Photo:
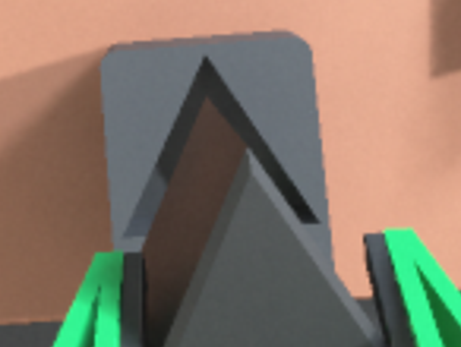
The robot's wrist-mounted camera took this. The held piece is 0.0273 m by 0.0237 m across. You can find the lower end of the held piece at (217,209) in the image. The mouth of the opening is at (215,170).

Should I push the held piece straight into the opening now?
No. Swing the held piece's back end 4° left, pivoting on its tip. Then push it straight in.
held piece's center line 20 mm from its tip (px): (235,246)
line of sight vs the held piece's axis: 14°
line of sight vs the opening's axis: 11°
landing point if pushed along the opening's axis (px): (208,168)
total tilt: 4°
